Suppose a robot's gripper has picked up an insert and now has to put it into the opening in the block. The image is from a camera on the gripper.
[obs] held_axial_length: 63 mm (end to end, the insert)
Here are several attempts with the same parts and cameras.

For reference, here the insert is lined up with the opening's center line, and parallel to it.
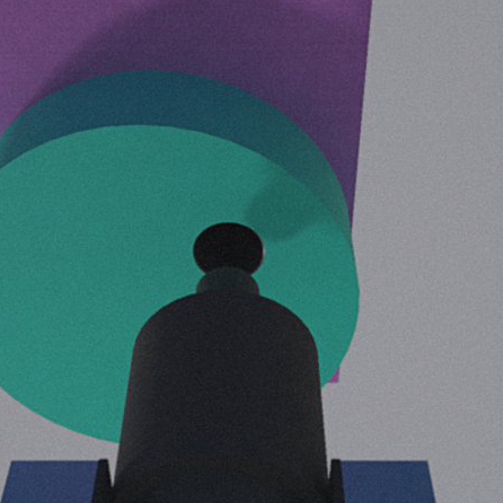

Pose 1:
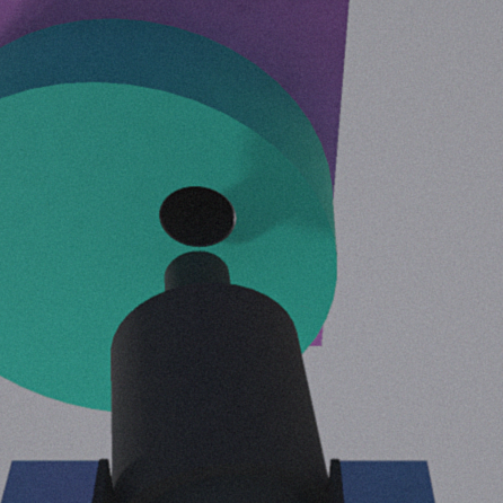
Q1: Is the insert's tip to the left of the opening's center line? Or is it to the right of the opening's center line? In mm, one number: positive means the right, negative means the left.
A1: 0.7
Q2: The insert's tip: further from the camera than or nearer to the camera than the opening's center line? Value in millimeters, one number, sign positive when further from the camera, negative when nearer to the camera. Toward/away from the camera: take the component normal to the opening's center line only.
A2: 5.4
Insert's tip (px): (196, 274)
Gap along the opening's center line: 7.5 mm

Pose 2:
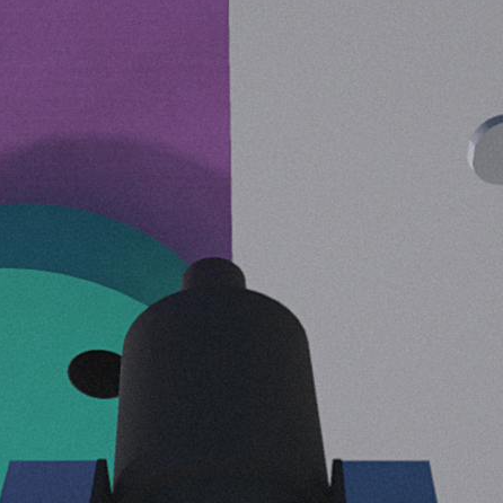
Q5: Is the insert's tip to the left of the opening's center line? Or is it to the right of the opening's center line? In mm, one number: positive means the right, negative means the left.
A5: 16.6
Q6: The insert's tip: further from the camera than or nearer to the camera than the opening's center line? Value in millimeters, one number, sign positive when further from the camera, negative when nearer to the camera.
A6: -27.0
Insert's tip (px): (213, 281)
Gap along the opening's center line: 3.7 mm

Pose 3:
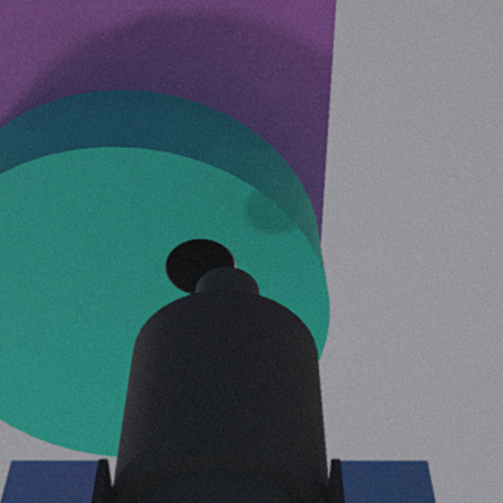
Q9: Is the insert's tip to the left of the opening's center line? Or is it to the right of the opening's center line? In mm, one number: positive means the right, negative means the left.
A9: 4.4
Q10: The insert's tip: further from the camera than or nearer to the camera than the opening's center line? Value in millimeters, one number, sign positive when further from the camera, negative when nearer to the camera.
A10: -3.9
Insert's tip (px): (227, 291)
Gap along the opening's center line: 11.4 mm

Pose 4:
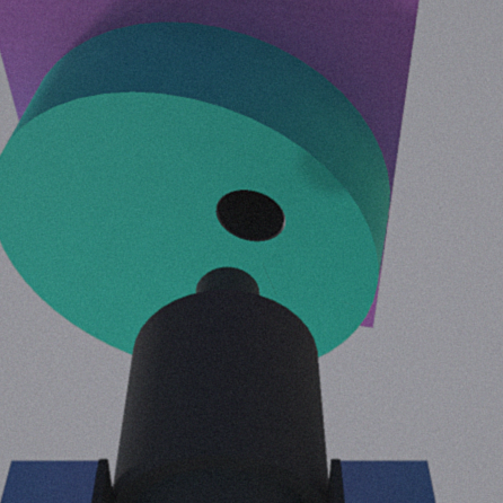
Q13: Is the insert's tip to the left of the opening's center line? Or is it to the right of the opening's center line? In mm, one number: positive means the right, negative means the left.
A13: -0.2
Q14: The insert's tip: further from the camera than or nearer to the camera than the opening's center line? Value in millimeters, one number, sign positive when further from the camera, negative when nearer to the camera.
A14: -0.1
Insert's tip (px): (227, 291)
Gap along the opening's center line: 17.4 mm

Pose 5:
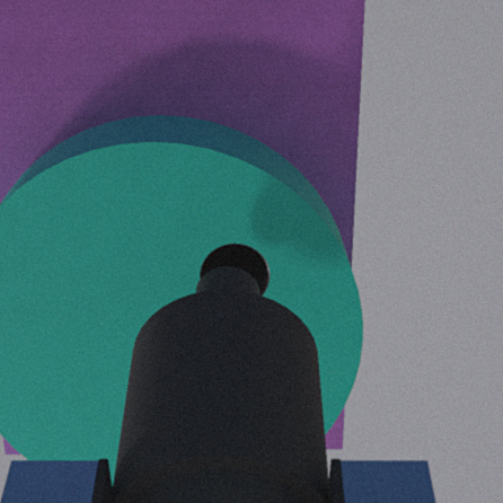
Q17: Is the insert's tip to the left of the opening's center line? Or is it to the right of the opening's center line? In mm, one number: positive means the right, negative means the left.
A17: -1.2
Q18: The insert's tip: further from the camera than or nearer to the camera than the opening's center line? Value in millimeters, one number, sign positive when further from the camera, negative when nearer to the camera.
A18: -2.8
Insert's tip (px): (227, 291)
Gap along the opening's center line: 12.7 mm
